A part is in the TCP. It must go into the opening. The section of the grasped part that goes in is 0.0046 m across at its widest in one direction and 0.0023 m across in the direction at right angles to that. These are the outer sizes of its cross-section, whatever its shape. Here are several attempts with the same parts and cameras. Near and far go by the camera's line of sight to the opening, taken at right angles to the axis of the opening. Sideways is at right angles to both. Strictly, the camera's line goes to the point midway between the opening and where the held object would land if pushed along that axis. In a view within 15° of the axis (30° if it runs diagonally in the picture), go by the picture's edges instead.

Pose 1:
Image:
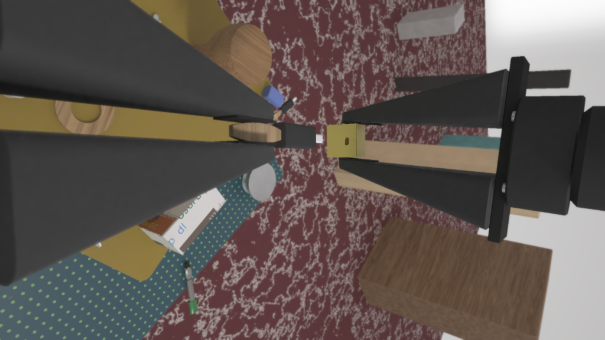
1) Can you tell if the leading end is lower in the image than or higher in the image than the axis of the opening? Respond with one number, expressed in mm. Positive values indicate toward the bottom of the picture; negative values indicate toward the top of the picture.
0

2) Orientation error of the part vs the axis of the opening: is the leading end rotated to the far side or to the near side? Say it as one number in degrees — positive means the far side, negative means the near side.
0

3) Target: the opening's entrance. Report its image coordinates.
[346, 141]

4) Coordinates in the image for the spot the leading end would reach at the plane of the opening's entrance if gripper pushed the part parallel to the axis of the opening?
[346, 141]

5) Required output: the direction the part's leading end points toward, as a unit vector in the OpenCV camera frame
[0.49, -0.05, 0.87]

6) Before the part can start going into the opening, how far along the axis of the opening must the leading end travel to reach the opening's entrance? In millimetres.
37 mm

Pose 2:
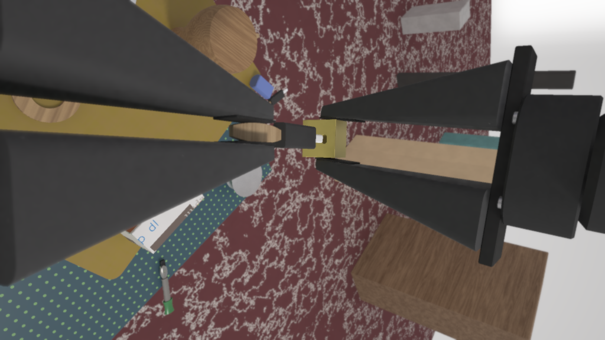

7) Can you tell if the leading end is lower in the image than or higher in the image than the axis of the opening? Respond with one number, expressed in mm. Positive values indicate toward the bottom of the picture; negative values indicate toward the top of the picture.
0

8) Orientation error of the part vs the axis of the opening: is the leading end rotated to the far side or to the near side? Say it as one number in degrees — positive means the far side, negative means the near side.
0

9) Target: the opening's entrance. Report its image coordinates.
[324, 139]

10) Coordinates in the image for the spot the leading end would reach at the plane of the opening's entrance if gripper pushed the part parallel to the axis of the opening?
[324, 139]

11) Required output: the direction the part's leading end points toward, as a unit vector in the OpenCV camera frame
[0.49, -0.05, 0.87]

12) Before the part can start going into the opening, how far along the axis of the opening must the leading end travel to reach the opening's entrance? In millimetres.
4 mm

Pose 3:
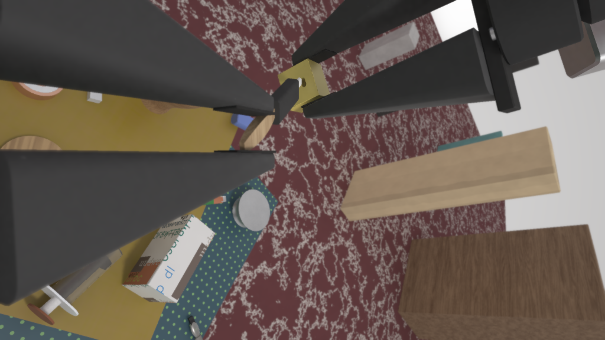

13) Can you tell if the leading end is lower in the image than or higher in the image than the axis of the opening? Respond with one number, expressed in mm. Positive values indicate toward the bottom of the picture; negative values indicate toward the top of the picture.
0

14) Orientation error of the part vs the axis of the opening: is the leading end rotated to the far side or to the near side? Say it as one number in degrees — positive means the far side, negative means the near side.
22

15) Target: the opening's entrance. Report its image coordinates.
[303, 82]

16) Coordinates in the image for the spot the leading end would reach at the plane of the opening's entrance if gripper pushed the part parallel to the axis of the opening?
[302, 82]

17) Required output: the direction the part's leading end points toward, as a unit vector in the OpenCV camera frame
[0.28, -0.55, 0.79]

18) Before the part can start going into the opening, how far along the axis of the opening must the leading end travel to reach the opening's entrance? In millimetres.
4 mm

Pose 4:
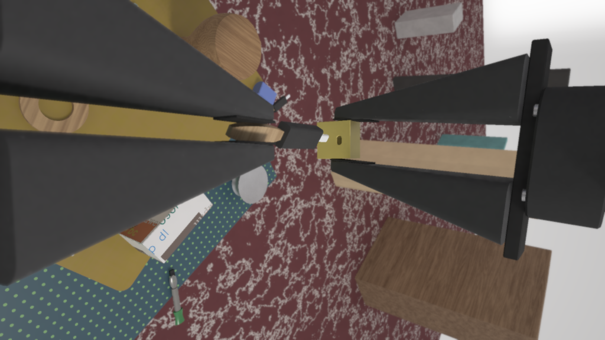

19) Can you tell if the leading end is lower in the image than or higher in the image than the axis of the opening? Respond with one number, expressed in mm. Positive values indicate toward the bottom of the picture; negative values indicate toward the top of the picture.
-1

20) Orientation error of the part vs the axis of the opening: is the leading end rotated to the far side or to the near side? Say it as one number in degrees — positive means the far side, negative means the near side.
-4

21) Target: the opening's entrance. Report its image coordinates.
[338, 140]

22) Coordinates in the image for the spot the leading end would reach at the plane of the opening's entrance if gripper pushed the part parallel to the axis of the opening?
[333, 138]

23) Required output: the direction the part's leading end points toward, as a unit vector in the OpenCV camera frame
[0.54, -0.06, 0.84]

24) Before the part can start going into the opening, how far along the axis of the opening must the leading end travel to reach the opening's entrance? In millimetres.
9 mm

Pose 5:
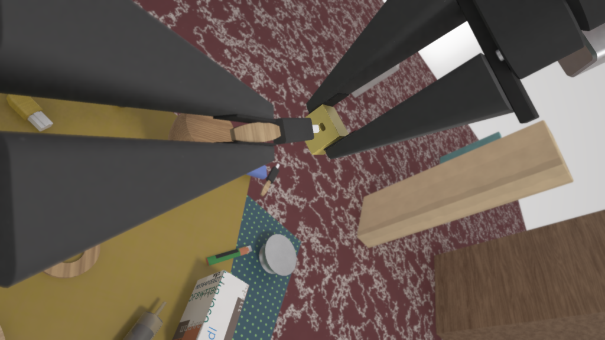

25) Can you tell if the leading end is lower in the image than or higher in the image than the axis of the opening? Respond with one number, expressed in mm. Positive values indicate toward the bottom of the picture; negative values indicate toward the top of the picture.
1

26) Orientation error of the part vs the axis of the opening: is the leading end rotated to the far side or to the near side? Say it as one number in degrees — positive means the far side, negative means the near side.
3

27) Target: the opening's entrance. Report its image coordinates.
[322, 126]

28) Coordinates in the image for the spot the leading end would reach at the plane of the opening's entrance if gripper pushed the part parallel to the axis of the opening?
[323, 129]

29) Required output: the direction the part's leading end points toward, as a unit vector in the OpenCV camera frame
[0.45, -0.15, 0.88]

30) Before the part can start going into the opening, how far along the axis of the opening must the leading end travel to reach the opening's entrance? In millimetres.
8 mm

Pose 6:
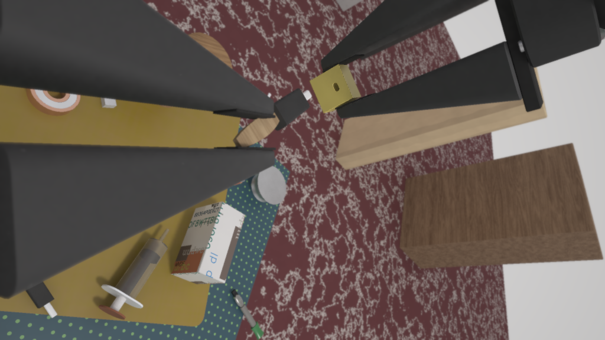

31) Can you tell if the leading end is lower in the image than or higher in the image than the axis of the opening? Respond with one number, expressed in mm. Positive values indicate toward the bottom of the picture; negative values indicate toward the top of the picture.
3

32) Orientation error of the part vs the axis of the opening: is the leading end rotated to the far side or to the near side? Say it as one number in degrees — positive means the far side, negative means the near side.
3

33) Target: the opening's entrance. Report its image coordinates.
[335, 87]

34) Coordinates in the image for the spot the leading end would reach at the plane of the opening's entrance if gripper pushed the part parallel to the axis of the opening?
[325, 92]

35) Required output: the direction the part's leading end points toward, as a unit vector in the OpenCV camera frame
[0.37, -0.45, 0.82]

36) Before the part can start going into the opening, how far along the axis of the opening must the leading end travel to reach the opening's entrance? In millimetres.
24 mm

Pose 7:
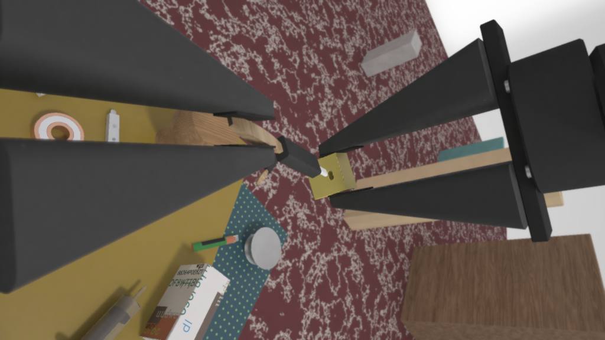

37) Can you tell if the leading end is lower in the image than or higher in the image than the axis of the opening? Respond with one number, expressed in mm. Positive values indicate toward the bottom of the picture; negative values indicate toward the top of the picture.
-2

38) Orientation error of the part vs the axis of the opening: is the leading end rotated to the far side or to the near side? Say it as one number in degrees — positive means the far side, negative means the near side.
-2

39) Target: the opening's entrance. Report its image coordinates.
[330, 175]

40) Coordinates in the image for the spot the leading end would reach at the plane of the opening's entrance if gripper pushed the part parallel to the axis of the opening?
[329, 172]

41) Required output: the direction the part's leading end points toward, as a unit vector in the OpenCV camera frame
[0.53, 0.26, 0.81]

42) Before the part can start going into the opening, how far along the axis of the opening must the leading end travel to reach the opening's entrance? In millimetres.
6 mm

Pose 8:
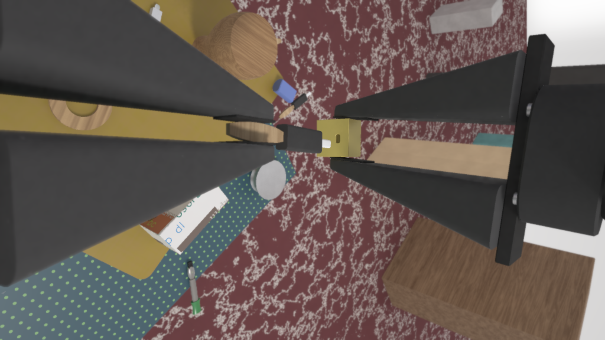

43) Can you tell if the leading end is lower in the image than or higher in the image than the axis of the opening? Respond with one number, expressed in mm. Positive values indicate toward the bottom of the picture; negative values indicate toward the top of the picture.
3

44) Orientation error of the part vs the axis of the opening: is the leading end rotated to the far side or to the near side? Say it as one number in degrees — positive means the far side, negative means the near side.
-1

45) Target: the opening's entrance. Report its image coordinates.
[337, 138]

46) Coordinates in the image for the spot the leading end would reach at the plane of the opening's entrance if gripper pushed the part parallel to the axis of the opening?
[336, 144]

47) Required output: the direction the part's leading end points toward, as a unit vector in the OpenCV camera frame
[0.57, 0.00, 0.82]

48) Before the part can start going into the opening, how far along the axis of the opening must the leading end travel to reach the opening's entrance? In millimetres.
9 mm
